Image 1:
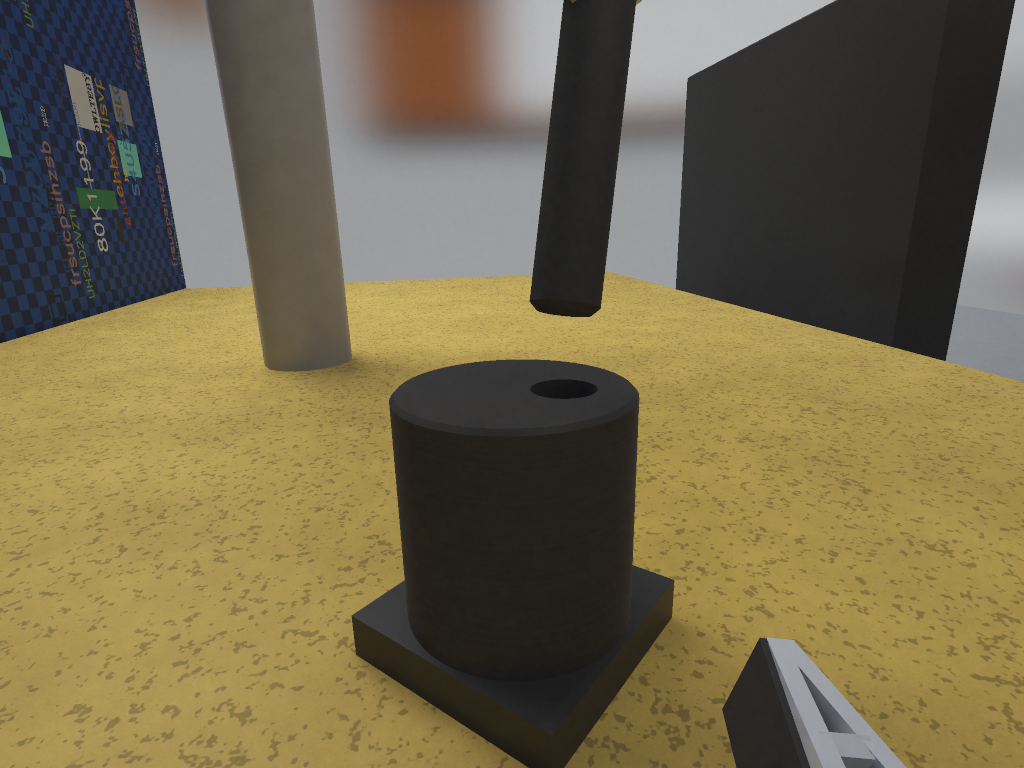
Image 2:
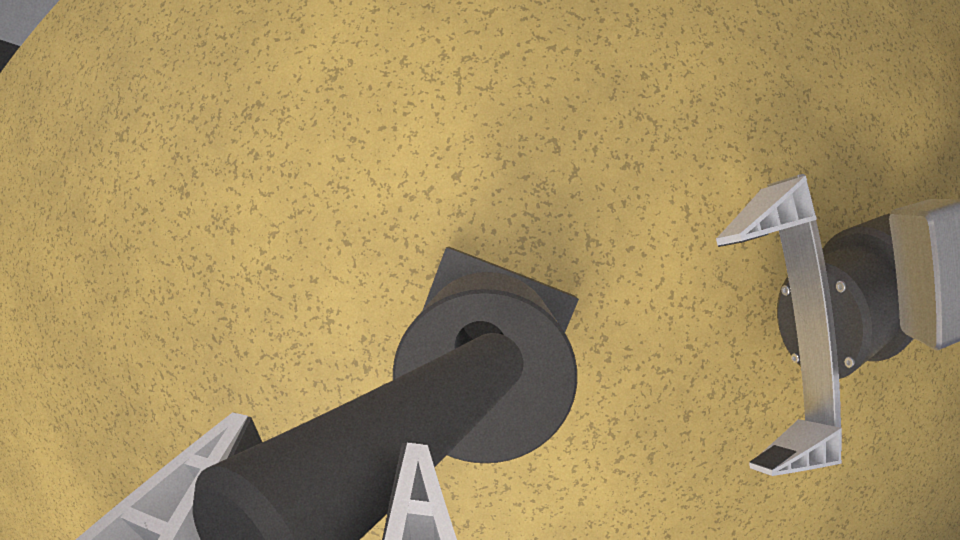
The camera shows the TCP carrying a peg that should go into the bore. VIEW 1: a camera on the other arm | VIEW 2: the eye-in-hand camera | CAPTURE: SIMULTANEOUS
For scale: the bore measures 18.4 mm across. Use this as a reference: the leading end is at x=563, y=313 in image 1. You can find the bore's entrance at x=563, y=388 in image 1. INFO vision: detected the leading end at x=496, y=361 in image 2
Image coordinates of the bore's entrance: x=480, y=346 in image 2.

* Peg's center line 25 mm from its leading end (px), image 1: x=575, y=213
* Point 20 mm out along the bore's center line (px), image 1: x=563, y=315
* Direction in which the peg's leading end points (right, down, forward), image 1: [-0.11, 0.99, 0.02]
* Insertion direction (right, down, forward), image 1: [0.02, 0.96, 0.28]
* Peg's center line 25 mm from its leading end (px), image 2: x=468, y=381
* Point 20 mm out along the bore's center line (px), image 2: x=478, y=362
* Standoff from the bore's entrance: 21 mm
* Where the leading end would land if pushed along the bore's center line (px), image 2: x=495, y=343
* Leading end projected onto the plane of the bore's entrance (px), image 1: x=563, y=394
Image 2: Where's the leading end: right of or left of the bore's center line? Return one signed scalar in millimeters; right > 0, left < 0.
5
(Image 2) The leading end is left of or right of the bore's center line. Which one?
Right
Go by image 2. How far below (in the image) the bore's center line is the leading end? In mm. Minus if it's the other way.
-1
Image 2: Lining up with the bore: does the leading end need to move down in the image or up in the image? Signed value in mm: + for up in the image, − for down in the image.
-1
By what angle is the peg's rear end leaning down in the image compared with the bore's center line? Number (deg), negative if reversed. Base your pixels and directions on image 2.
-3
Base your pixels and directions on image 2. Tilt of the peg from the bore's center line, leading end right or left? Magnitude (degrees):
17° right
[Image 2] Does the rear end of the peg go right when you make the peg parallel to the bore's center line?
Yes
